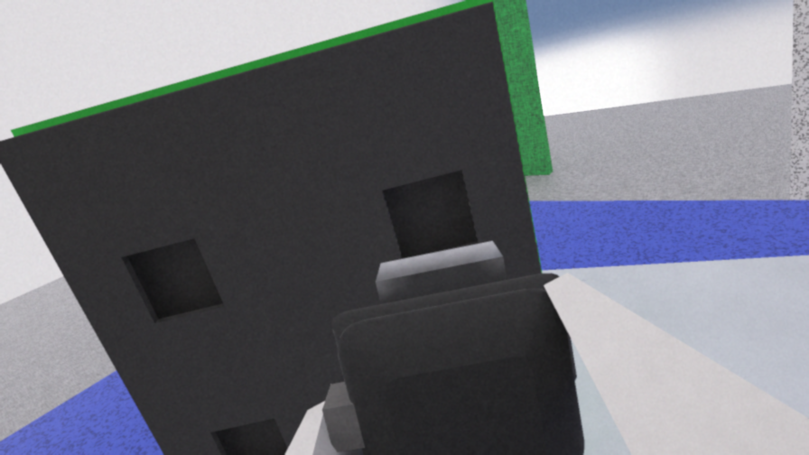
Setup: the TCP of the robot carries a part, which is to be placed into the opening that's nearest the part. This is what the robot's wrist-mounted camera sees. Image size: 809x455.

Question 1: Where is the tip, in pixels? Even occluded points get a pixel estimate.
(446, 303)
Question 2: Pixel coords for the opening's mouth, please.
(431, 218)
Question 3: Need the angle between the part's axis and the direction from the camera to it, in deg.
20
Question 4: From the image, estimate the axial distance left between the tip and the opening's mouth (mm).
42.8
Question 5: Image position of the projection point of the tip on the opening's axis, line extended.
(444, 285)
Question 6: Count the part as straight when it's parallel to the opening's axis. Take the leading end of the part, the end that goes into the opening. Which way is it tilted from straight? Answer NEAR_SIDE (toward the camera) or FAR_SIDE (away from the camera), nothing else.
FAR_SIDE
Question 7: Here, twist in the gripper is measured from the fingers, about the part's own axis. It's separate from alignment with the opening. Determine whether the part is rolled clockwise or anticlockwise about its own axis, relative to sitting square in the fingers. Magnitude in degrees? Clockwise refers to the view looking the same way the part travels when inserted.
20° clockwise
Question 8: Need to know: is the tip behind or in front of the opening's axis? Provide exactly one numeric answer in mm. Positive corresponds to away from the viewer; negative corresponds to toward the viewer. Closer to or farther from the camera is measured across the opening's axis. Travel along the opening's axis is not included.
4.1
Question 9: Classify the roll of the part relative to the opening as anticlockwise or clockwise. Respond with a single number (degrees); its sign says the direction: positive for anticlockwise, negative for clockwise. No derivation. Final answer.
-2
